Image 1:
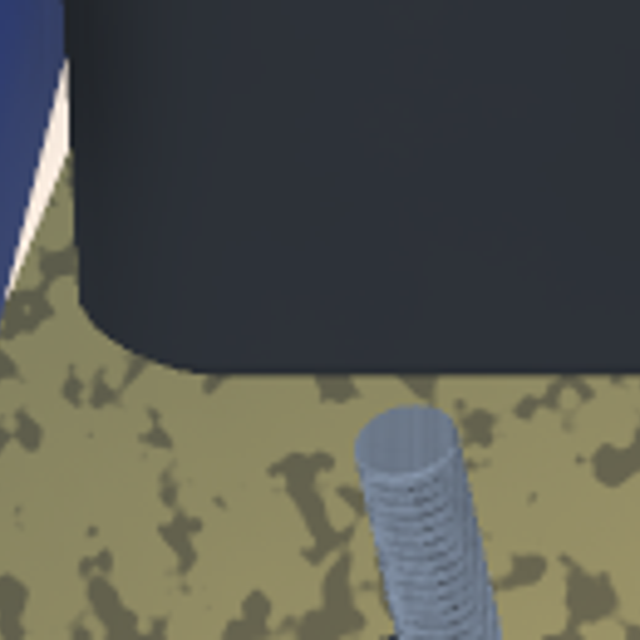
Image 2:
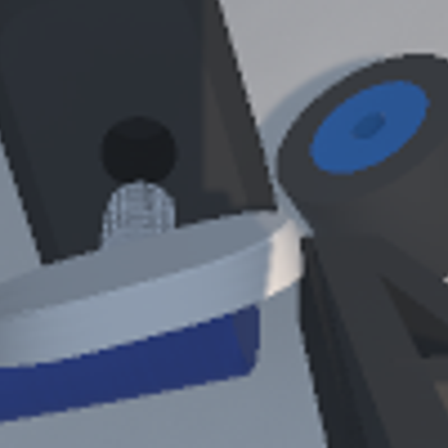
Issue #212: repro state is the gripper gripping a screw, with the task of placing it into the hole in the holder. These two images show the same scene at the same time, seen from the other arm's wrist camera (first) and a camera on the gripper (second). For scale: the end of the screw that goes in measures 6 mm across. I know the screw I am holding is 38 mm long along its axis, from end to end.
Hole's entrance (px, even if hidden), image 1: (438, 257)
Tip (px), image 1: (405, 439)
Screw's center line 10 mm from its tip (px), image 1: (437, 581)
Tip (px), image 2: (140, 214)
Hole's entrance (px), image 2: (138, 152)
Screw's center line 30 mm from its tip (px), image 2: (134, 287)
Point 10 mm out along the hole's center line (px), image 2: (138, 187)
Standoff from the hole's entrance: 11.5 mm
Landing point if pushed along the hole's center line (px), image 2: (140, 172)
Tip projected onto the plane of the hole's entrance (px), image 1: (403, 261)

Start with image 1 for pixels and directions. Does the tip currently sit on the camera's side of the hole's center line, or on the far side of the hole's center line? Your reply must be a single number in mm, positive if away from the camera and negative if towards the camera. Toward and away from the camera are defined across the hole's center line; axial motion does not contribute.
-0.4

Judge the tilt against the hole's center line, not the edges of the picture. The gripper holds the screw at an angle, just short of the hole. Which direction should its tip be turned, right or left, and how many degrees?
Right, 10 degrees

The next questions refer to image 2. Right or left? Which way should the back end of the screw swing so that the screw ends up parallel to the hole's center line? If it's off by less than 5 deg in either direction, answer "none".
none
